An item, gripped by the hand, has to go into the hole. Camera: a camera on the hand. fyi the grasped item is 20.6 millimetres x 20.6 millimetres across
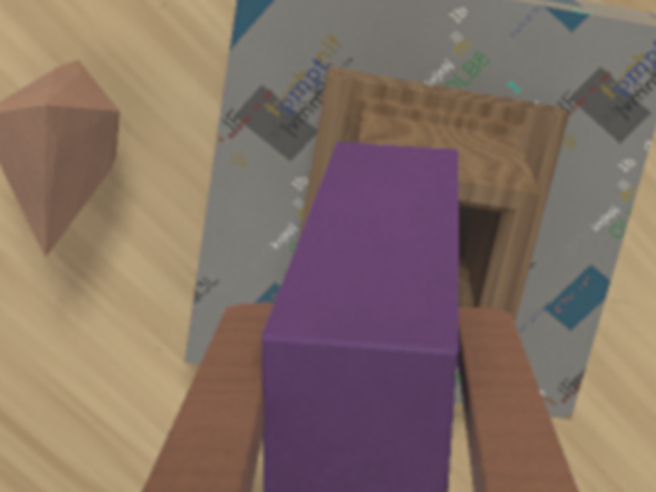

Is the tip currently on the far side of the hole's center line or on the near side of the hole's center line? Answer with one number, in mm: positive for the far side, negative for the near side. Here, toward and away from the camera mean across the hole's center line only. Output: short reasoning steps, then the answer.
Tip at x=395, y=200, hole at x=431, y=261
Gap along the axis ≈ 1.1 mm
Pushed straight in, it lands at x=395, y=197
Its miss has a component of 66.7 px to the near side
Scale that way ≈ 5.14 px/mm
Offset = 66.7 / 5.14 = 13.0 mm
Answer: -13.0

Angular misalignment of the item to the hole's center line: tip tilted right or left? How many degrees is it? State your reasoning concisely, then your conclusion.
Tip at x=395, y=200
50 mm back along its center line: x=360, y=405
If it were straight, that would be at x=401, y=406
The difference has a component of 40.8 px left
At about 8.99 px/mm, that's 40.8 / 8.99 = 4.5 mm
Its tail end leans asin(4.5 / 50) = 5° that way, so its tip points right
Answer: 5 degrees right

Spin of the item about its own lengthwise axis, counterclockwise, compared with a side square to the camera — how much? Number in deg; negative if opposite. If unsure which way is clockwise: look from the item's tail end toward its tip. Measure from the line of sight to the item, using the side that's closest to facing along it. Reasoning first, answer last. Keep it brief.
Across its tip, its midline runs from x=336, y=196 to x=454, y=204
Square to the camera, that would run from x=336, y=189 to x=453, y=210
So it's rolled about 7° counterclockwise
Answer: 7

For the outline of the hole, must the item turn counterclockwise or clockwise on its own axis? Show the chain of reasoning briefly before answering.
Across its tip, its midline runs from x=336, y=196 to x=454, y=204
Matched to the hole, that would run from x=336, y=188 to x=453, y=212
So it's rolled about 9° counterclockwise
Answer: Clockwise

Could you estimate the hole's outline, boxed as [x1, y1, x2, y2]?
[360, 196, 503, 323]

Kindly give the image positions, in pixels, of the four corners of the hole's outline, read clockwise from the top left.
x=382, y=196, x=503, y=217, x=477, y=323, x=360, y=304

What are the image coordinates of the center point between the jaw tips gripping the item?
x=368, y=317

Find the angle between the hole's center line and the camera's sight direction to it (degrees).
31

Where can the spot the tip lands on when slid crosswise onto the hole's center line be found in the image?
x=431, y=264
